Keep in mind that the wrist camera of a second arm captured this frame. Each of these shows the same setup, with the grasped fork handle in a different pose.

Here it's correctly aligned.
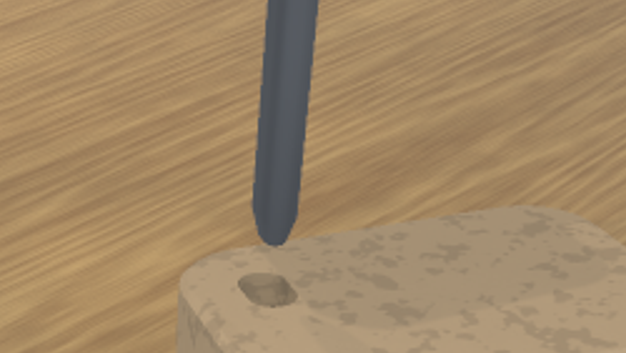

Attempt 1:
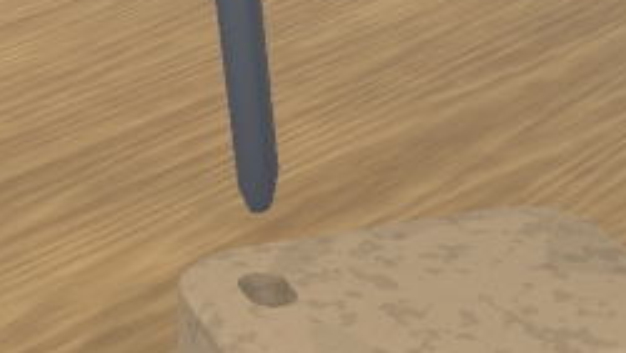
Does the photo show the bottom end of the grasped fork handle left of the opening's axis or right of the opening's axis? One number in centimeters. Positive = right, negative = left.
-0.18

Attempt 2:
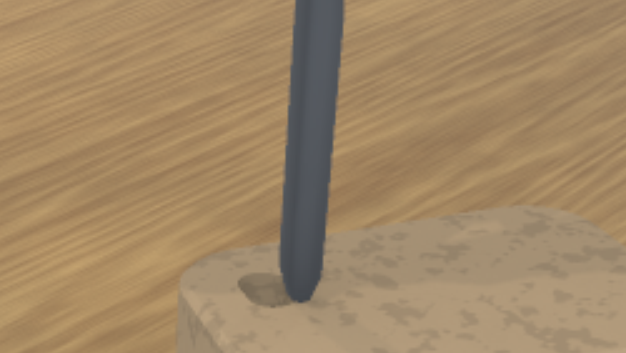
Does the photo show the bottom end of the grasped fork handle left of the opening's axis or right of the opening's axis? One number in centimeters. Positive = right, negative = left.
0.44

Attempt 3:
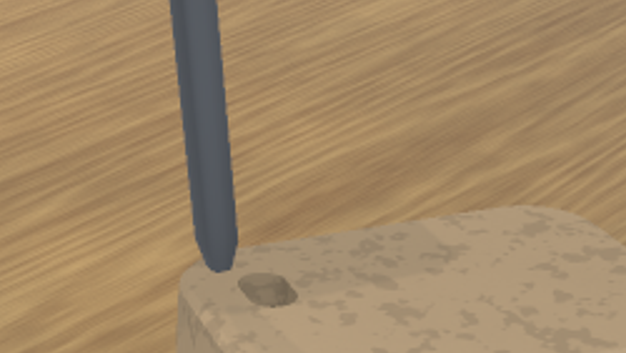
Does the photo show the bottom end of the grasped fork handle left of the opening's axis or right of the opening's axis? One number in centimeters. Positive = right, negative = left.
-0.72

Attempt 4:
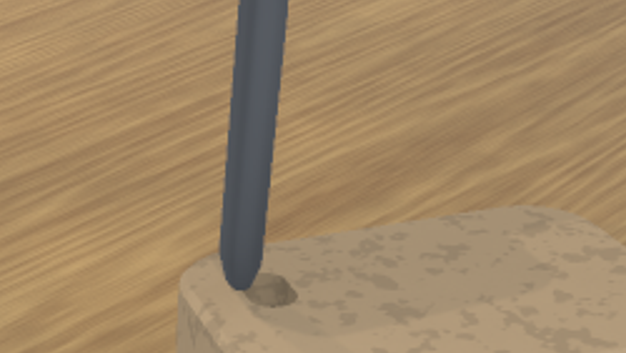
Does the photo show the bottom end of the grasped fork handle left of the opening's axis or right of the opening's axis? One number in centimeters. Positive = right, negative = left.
-0.43

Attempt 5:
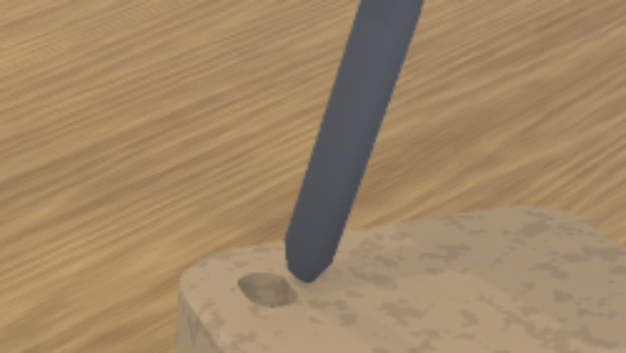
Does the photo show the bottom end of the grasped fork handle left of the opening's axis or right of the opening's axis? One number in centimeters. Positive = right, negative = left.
0.46

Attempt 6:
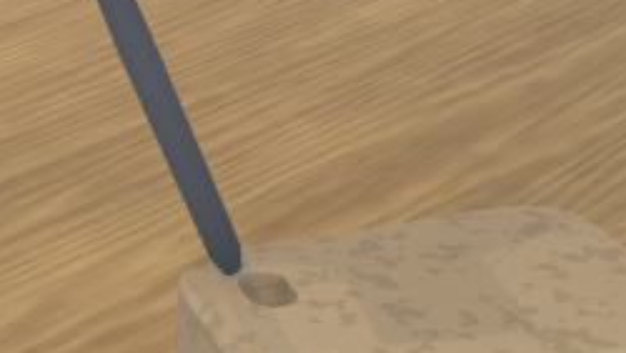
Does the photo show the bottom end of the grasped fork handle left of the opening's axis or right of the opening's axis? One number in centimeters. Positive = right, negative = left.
-0.56

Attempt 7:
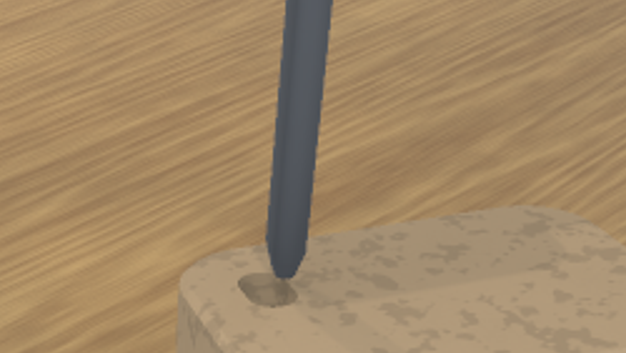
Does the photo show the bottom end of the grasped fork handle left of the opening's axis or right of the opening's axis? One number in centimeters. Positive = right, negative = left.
0.20
